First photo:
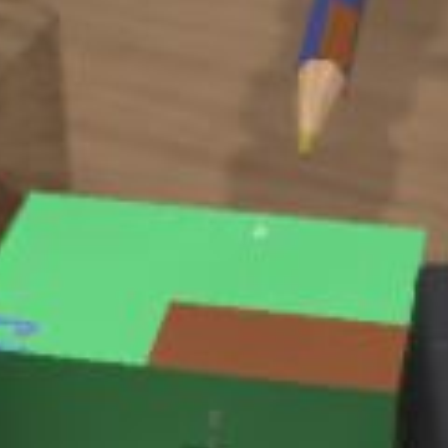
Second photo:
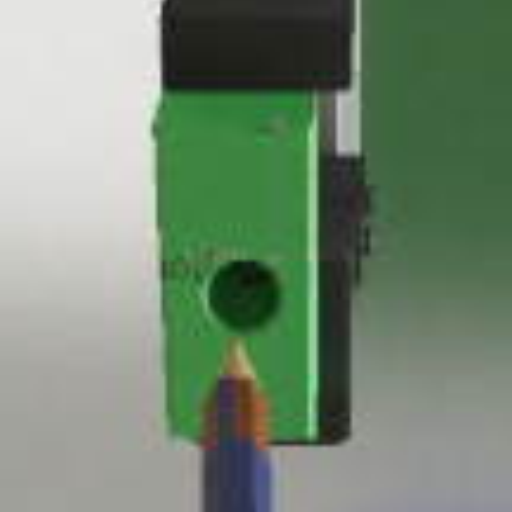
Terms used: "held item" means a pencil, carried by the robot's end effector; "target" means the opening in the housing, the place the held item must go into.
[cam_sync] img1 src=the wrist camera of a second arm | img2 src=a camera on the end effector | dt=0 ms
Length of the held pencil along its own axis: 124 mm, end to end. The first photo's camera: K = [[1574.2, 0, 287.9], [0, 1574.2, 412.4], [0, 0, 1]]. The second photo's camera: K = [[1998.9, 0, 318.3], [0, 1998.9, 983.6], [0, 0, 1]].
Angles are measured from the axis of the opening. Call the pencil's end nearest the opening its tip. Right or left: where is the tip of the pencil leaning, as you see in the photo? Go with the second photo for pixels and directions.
left
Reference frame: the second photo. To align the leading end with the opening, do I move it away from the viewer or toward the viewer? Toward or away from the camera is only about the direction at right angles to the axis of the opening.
Away
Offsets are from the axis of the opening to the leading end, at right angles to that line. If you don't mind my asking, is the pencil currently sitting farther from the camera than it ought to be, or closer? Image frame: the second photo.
closer
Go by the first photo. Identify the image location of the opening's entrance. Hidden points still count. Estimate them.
[220, 280]
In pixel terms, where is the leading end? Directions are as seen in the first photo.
[302, 155]
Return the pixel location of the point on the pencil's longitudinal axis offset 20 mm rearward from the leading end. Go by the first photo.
[323, 70]
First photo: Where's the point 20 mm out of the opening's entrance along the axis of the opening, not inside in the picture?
[254, 184]
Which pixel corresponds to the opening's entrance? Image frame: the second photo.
[243, 297]
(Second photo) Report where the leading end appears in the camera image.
[235, 340]
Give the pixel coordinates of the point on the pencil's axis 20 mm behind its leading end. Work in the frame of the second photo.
[236, 414]
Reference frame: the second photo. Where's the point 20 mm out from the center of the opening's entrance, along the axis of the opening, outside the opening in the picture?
[235, 357]
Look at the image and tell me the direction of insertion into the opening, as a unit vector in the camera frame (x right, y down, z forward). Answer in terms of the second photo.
[0.02, -0.63, 0.78]
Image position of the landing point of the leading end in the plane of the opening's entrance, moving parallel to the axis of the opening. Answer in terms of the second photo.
[246, 261]
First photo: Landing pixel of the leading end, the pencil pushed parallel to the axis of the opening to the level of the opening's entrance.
[263, 281]
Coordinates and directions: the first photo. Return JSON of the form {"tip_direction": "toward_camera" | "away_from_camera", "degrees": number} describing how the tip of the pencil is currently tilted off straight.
{"tip_direction": "away_from_camera", "degrees": 2.5}
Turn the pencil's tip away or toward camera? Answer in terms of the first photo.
toward
